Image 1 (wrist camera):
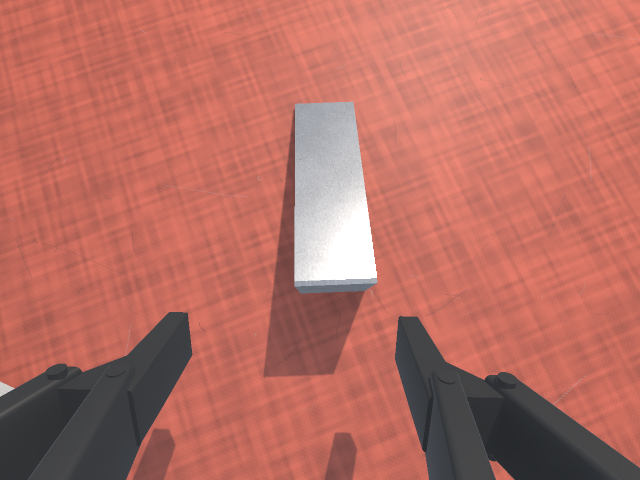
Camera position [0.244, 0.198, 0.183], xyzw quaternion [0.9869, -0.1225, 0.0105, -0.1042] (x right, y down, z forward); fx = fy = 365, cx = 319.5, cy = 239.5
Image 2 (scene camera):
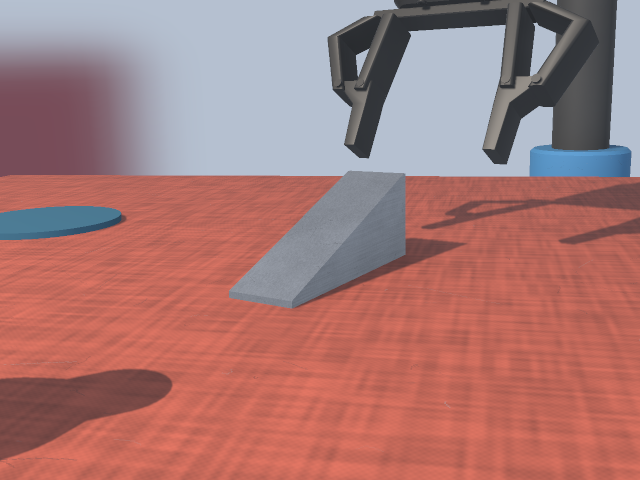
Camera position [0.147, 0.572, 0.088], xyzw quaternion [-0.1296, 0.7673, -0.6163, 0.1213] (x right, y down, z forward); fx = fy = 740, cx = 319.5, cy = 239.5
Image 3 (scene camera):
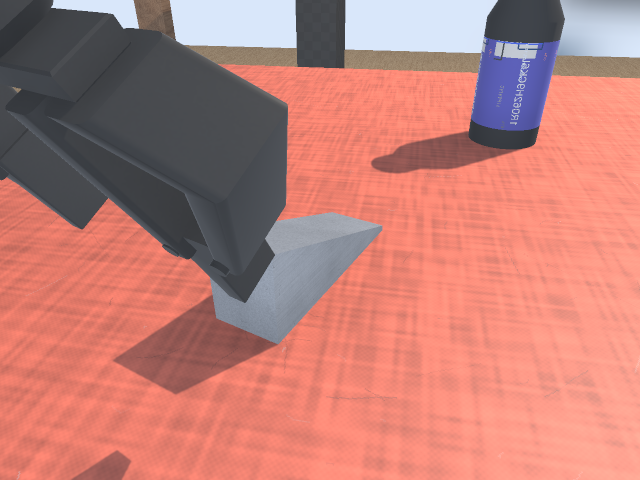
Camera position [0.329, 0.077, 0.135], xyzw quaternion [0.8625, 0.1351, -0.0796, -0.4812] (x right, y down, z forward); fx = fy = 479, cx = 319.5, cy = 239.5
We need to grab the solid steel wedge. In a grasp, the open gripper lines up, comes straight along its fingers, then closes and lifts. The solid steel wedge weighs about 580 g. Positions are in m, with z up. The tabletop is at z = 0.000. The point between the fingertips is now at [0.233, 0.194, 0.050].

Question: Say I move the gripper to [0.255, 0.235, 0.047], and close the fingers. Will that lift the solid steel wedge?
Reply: No.

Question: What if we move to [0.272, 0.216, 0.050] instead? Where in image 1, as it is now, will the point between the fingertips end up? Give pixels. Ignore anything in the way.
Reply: [381, 250]

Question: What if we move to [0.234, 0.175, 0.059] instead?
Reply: [309, 398]
